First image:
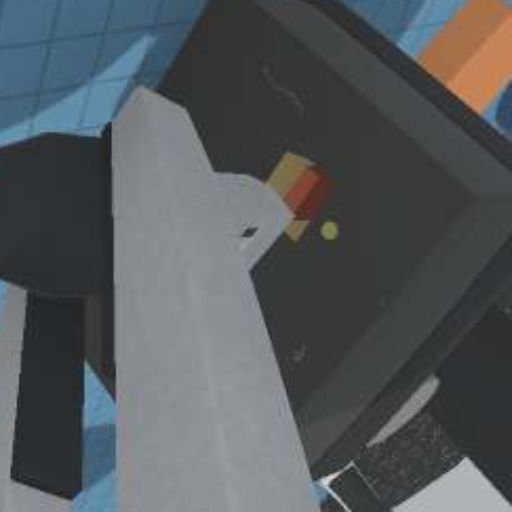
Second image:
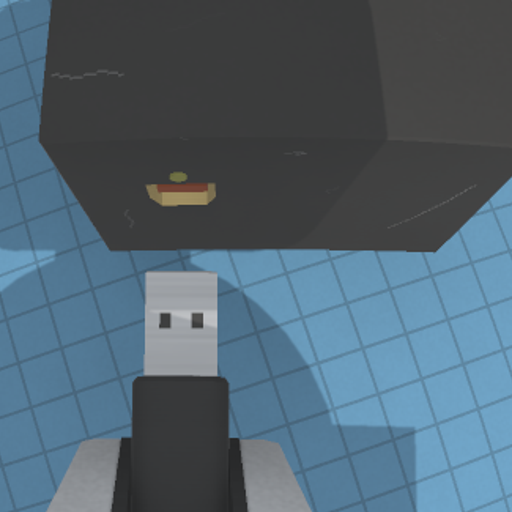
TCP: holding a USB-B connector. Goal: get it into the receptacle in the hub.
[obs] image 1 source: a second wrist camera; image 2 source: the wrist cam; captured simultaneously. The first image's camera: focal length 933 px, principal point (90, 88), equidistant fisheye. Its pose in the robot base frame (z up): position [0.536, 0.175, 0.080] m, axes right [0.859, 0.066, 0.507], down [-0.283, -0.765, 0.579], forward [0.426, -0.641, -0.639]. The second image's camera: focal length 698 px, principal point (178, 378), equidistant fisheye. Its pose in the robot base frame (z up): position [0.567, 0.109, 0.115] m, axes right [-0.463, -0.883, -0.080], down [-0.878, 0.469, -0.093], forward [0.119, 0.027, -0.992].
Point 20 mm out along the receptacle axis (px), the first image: (180, 187)
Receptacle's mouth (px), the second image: (182, 194)
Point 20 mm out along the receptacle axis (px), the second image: (181, 351)
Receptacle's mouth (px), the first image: (294, 192)
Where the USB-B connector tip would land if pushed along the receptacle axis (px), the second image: (182, 182)
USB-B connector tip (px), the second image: (181, 278)
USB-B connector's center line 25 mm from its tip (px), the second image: (179, 494)
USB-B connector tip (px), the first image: (253, 218)
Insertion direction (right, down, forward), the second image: [0.01, -1.00, 0.09]
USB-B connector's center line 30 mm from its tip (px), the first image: (26, 214)
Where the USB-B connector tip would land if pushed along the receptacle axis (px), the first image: (316, 218)
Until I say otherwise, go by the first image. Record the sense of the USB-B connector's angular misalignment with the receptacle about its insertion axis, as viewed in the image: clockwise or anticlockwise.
clockwise
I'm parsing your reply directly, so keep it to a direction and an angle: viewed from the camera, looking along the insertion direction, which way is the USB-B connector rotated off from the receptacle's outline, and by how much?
clockwise 4°
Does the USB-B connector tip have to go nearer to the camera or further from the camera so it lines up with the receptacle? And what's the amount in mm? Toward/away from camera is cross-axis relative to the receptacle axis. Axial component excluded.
Further, 3 mm
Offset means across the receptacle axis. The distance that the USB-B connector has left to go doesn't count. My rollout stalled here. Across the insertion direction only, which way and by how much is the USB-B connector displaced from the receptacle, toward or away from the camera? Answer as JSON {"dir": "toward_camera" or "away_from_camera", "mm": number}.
{"dir": "toward_camera", "mm": 3}
